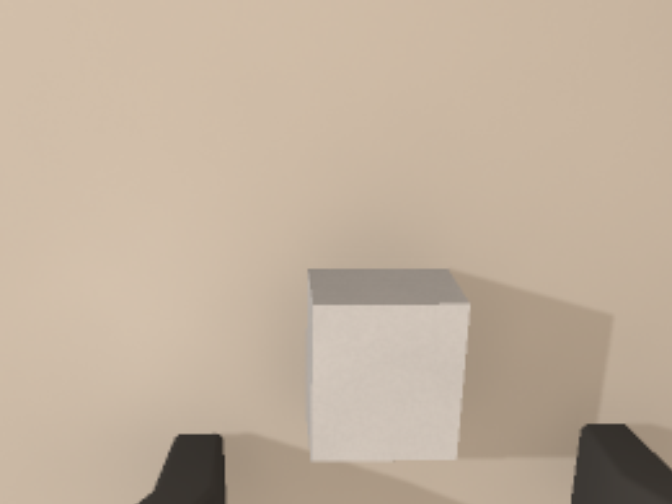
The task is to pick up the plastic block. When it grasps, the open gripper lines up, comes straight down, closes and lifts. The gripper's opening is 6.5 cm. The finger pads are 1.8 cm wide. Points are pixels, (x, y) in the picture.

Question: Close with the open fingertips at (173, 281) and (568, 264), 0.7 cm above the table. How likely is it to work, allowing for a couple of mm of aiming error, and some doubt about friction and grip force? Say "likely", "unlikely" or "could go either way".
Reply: likely
